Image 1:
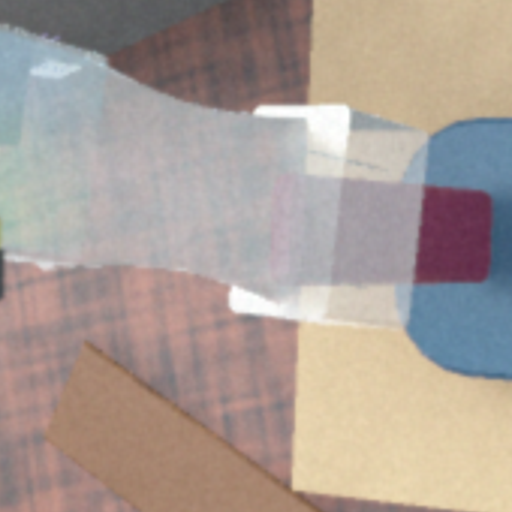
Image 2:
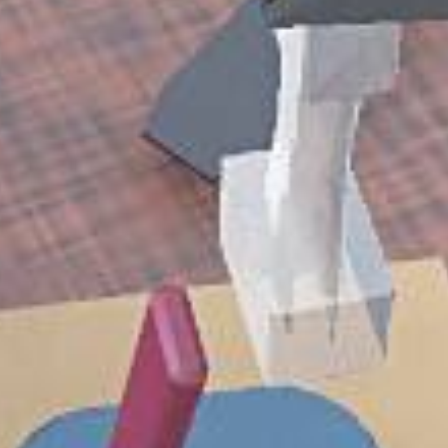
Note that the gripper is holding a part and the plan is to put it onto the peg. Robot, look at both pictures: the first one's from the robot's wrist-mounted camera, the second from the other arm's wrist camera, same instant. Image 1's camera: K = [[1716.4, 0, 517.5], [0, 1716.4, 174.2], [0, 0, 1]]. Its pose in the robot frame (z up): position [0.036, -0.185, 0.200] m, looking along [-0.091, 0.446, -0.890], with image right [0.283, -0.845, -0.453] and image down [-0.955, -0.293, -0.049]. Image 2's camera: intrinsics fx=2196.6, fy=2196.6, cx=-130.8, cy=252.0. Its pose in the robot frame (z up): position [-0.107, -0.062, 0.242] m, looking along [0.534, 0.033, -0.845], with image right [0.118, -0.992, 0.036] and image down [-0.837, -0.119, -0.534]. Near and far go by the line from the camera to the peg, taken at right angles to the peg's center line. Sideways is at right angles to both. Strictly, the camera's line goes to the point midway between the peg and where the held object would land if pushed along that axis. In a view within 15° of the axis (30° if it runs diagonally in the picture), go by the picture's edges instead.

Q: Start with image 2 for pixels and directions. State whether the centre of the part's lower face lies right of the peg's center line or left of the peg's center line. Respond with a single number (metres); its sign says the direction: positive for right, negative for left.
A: 0.010
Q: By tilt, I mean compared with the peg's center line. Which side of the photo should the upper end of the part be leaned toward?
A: The right.
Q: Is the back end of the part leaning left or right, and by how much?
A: Left, 10°
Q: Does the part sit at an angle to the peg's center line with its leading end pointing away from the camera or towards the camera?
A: towards
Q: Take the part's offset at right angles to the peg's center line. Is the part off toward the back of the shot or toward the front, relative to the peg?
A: Toward the back
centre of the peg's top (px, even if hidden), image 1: (282, 229)
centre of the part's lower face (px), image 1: (372, 228)
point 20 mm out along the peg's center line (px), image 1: (158, 224)
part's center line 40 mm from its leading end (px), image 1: (61, 159)
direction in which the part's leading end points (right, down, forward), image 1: [0.56, 0.16, 0.82]
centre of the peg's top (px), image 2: (180, 329)
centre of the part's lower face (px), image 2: (300, 300)
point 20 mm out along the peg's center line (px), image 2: (214, 220)
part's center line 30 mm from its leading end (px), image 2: (315, 103)
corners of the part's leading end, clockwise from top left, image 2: (217, 236), (331, 215), (387, 368), (266, 391)
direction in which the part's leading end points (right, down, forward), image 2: [0.11, 0.61, 0.79]
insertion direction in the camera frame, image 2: [-0.04, 0.53, 0.84]
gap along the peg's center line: 0.002 m
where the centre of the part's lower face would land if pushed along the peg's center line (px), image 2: (296, 310)
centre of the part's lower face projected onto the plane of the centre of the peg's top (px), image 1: (382, 228)
